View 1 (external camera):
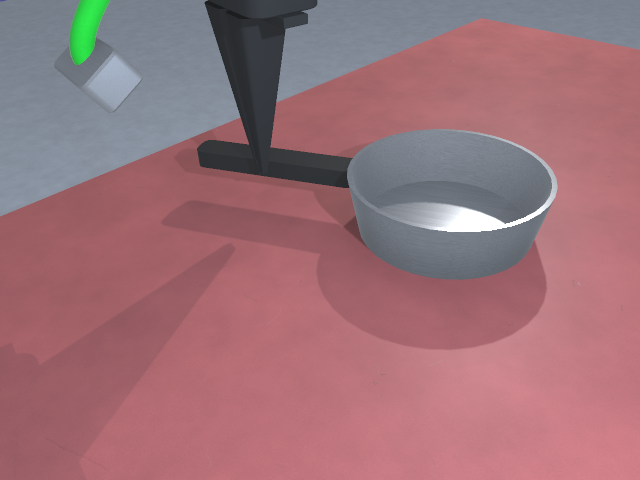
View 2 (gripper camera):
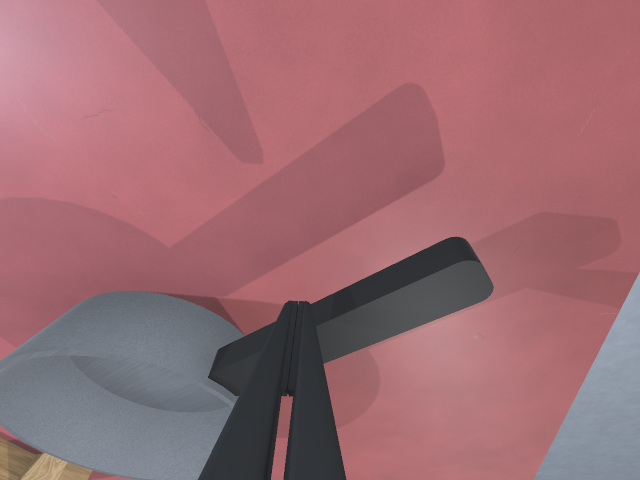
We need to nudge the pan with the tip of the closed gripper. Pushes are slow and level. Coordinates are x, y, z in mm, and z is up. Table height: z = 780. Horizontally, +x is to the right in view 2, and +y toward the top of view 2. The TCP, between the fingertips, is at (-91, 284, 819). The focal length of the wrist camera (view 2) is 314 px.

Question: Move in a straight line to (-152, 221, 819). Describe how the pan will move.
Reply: It slides along with almost no turn.

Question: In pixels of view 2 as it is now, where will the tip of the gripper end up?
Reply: (183, 388)

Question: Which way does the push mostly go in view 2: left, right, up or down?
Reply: left

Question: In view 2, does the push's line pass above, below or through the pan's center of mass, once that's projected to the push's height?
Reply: Through it

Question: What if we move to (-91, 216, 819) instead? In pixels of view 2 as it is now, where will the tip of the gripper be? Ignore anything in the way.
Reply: (303, 398)

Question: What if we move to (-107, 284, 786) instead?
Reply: (271, 251)

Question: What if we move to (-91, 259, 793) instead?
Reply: (305, 301)
